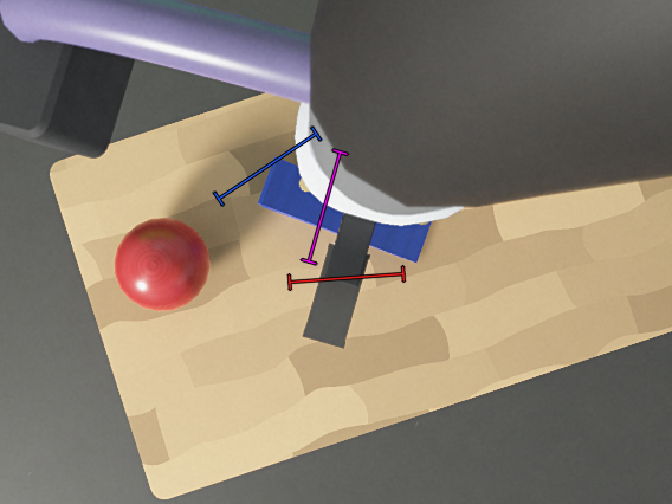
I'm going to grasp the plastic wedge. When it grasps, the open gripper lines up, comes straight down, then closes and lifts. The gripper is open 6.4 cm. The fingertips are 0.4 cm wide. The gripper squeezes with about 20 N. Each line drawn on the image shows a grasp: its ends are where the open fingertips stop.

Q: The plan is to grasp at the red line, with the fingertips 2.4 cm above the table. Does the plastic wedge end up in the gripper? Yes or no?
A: No
